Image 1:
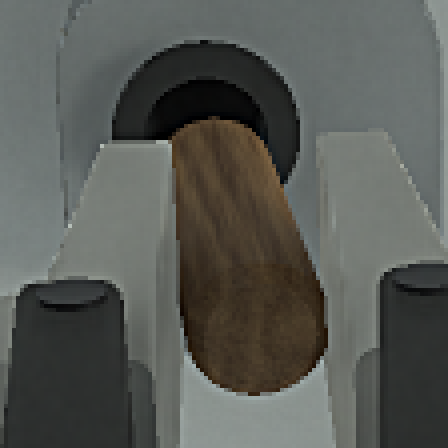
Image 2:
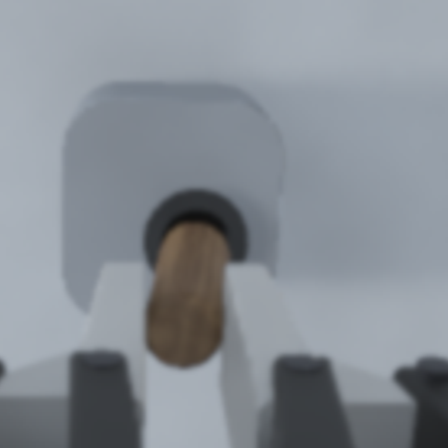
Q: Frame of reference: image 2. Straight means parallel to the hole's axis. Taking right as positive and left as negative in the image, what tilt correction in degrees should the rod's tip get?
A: -5°
